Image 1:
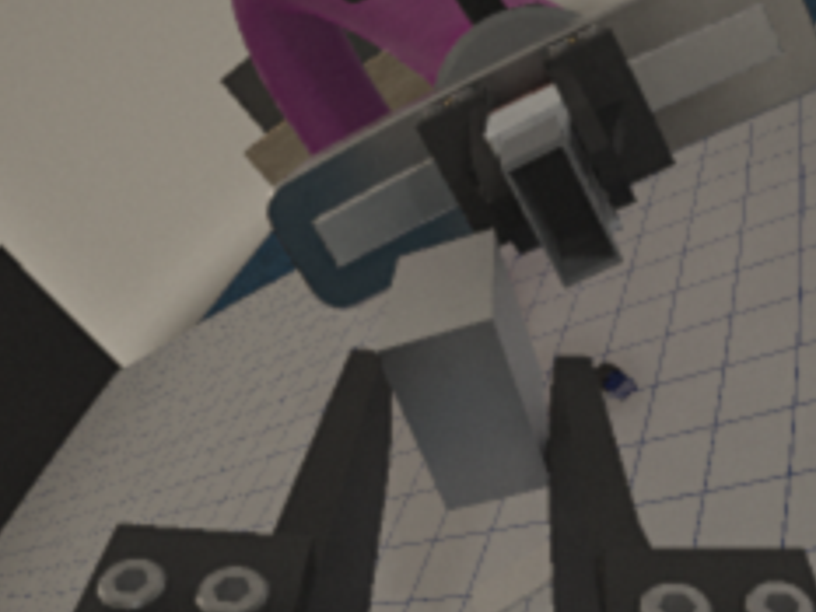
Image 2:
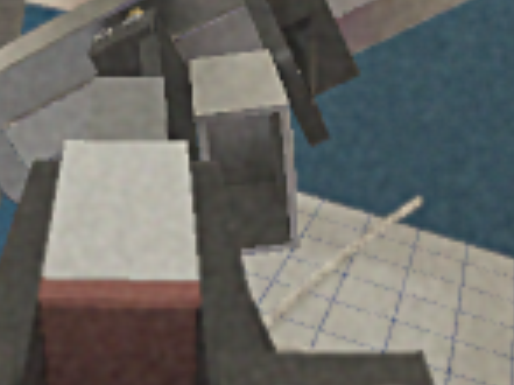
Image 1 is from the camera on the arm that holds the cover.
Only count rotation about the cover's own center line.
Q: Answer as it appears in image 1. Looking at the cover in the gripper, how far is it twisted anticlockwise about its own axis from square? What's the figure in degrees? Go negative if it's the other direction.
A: 19.6
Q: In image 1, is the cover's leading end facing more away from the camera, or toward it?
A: Away
